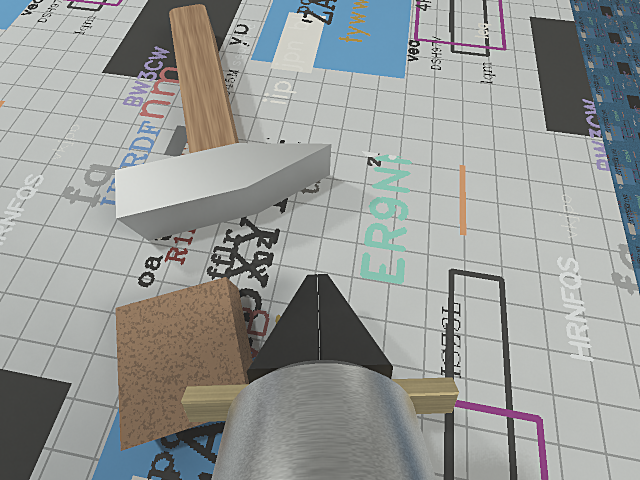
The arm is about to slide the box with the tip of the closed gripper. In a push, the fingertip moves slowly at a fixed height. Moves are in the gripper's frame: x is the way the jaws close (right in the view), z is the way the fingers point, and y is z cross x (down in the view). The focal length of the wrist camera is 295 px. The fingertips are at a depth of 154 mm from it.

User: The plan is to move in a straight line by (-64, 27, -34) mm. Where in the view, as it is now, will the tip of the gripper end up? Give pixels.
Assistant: (182, 372)

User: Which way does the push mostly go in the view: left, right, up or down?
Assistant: left

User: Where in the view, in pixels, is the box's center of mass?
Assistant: (189, 355)

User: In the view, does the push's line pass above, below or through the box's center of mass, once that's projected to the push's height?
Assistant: Below it

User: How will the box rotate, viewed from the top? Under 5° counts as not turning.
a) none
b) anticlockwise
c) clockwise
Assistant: c

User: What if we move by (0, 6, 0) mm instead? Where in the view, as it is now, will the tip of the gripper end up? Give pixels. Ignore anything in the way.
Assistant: (317, 286)

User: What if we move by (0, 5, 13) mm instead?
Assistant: (317, 270)
